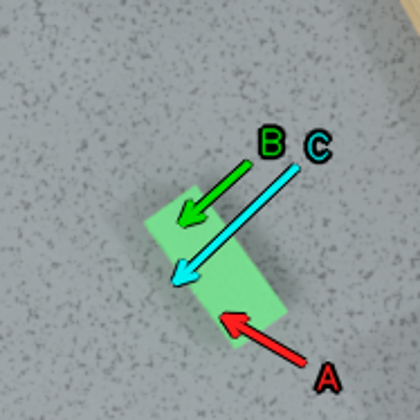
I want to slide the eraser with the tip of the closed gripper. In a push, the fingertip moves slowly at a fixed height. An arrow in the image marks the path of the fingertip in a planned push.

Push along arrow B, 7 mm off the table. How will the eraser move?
It slides, and turns counterclockwise by about 35° (seen from above).
